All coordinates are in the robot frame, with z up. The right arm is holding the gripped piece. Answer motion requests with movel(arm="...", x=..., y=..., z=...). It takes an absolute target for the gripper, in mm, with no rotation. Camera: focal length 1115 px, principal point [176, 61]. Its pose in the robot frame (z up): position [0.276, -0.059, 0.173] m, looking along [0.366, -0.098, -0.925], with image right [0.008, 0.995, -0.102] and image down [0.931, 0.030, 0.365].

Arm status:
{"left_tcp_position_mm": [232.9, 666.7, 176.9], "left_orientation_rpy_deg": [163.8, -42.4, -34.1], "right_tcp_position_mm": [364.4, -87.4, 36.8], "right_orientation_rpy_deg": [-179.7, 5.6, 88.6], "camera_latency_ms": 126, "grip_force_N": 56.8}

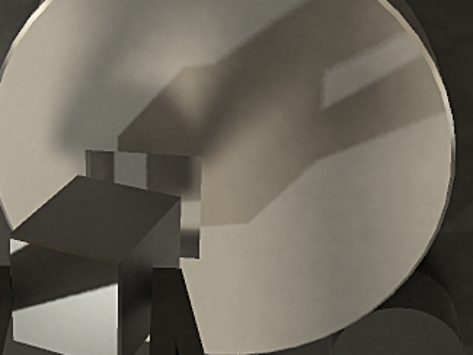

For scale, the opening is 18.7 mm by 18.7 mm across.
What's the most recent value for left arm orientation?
[163.8, -42.4, -34.1]

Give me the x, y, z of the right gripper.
[364.4, -87.4, 36.8]

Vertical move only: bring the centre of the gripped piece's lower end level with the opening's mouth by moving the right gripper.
movel(arm="right", x=364.4, y=-87.4, z=28.2)
